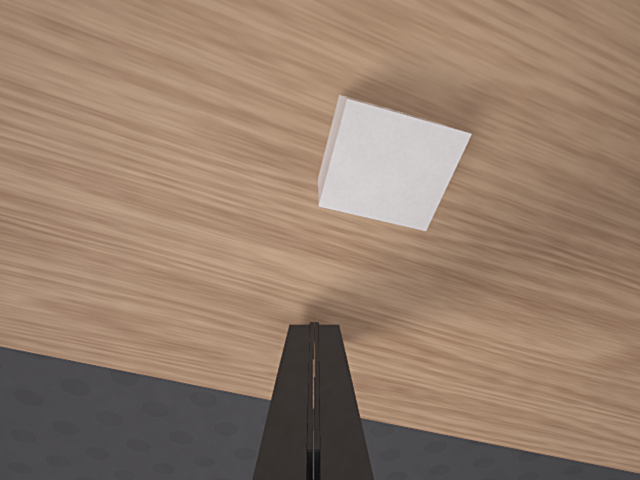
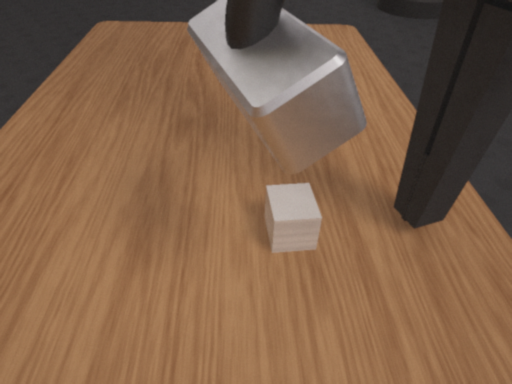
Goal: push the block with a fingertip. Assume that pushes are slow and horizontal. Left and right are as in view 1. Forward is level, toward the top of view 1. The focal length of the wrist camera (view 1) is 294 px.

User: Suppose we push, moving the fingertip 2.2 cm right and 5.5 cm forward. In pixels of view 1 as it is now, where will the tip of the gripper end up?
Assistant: (399, 179)

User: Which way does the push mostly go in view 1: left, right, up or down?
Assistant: up

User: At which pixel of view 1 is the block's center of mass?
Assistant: (380, 160)

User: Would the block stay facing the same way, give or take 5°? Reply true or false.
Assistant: false
